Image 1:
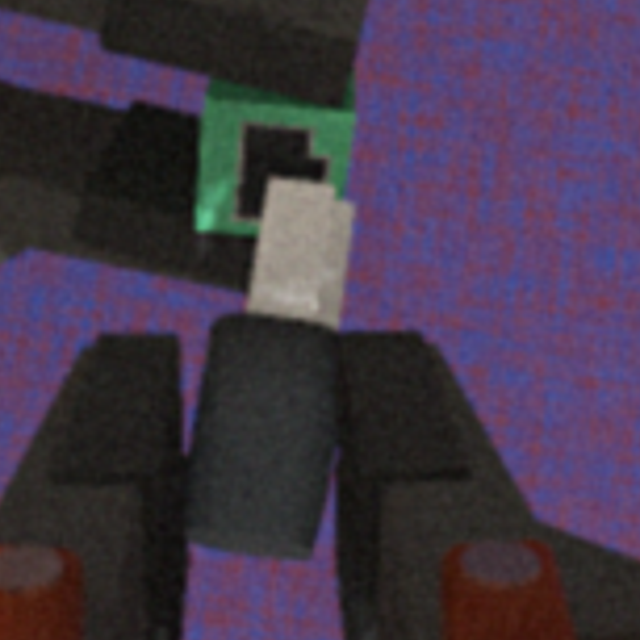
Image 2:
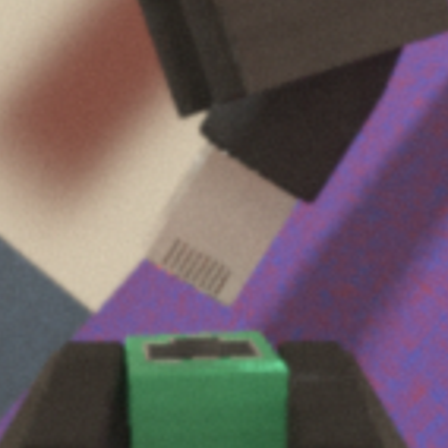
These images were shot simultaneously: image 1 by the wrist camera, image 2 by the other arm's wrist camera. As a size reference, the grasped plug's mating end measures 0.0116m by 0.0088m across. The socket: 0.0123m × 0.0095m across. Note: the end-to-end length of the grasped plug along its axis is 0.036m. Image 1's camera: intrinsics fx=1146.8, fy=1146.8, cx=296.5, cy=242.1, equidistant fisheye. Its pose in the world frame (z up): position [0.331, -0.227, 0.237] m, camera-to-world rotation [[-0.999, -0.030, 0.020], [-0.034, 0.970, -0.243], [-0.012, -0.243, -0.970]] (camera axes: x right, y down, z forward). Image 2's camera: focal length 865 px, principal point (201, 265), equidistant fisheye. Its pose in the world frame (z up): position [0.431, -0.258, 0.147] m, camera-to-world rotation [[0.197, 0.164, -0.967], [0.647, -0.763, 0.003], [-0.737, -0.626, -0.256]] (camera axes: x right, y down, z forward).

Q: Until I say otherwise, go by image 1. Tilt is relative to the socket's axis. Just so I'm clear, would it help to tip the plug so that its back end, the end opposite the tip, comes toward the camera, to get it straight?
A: Yes
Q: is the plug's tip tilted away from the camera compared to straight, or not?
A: no
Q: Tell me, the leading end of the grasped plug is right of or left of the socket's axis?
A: right
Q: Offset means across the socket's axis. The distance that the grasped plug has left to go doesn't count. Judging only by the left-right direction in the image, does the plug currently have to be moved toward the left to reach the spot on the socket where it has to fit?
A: Yes
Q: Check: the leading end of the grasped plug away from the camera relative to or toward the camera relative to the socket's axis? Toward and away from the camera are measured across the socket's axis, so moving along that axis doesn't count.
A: toward
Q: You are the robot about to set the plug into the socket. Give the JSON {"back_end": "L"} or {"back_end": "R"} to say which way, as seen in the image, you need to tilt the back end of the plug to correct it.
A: {"back_end": "R"}
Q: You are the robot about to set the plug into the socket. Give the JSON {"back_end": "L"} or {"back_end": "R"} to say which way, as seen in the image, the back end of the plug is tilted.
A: {"back_end": "L"}
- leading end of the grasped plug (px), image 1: (301, 205)
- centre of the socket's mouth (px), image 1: (273, 175)
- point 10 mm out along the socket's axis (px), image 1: (268, 224)
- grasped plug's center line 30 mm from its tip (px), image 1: (257, 484)
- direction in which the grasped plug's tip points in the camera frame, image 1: [0.14, -0.91, 0.39]
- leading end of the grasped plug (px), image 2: (183, 276)
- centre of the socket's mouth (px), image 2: (201, 350)
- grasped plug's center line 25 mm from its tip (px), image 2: (299, 96)
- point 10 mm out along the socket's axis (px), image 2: (200, 265)
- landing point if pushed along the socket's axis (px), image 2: (184, 343)
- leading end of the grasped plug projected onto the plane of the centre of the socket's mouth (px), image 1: (303, 166)
